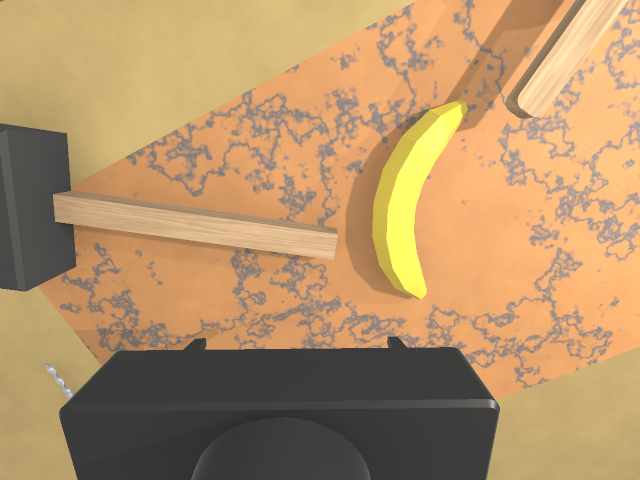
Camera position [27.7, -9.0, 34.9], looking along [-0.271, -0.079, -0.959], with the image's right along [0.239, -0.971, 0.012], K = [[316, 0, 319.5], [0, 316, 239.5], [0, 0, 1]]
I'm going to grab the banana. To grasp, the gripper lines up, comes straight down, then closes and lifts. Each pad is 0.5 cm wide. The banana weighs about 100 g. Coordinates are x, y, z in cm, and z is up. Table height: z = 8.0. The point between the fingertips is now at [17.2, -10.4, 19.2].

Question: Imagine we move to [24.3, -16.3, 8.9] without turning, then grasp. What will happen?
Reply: It's held firmly, and lifts cleanly.

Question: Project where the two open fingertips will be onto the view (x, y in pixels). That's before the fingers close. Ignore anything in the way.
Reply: [330, 210] and [453, 210]
